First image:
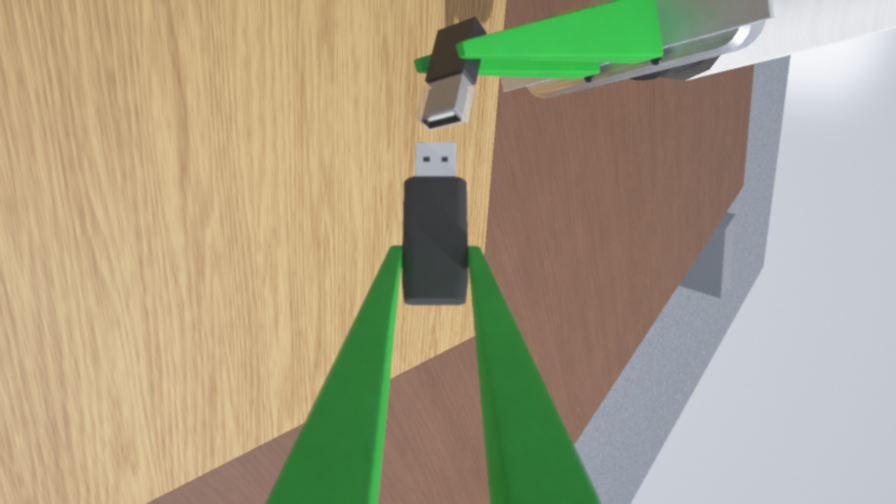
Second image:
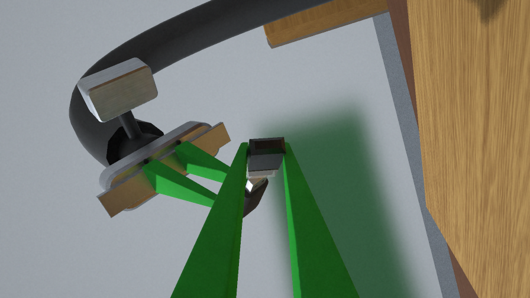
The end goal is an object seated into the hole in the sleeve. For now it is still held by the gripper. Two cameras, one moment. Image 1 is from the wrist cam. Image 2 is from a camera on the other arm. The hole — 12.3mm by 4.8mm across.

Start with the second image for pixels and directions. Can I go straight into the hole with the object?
Not yet. Tilt the object's rear end 2° right and 12° away from the camera, pivoting on its tip. Turn it 35° counterclockwise, as seen from its rear end. Then slide it straight in.
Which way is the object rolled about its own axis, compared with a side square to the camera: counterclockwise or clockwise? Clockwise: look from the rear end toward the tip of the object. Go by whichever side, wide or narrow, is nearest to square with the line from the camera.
counterclockwise
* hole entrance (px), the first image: [441, 120]
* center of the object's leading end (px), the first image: [435, 145]
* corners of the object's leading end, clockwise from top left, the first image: [415, 141], [455, 142], [455, 149], [415, 149]
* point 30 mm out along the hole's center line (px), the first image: [421, 206]
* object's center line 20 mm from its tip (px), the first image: [435, 207]
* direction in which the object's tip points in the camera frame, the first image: [0.00, -0.95, 0.32]
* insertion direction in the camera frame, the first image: [0.18, -0.90, 0.39]
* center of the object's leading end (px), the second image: [258, 176]
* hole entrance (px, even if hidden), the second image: [260, 171]
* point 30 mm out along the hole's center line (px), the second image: [255, 185]
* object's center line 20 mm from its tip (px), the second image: [252, 191]
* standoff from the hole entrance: 9.2 mm
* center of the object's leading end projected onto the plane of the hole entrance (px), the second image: [259, 171]
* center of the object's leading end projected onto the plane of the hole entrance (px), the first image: [441, 120]
